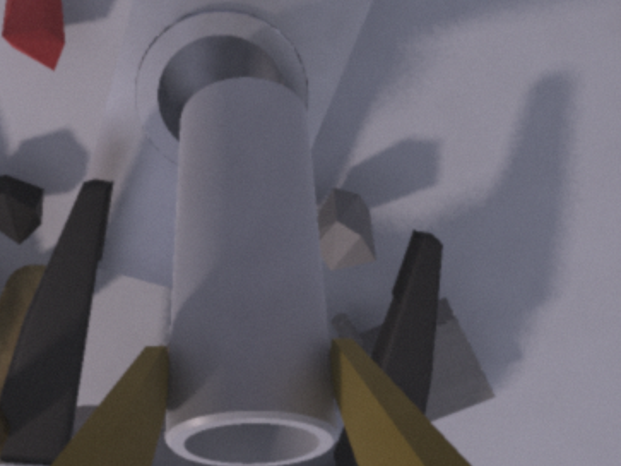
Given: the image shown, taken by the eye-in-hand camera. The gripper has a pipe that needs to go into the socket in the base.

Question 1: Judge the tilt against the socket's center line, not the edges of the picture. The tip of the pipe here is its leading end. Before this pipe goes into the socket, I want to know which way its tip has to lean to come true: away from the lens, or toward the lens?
Away from the lens
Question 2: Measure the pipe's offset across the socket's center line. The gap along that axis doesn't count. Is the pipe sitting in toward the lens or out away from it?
out
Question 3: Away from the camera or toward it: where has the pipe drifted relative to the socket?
Away from it
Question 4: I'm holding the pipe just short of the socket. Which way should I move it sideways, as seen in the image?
Left.
